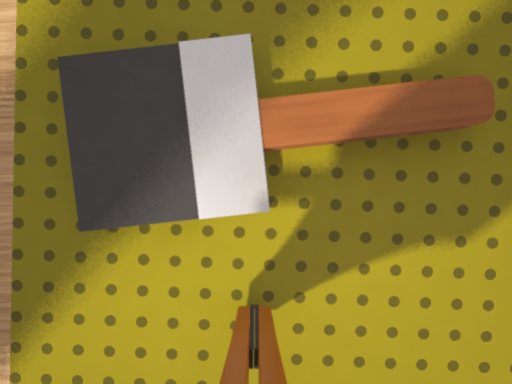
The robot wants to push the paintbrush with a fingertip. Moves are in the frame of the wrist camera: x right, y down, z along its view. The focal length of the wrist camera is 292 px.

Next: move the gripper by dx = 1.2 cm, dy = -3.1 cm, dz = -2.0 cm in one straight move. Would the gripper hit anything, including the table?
No.
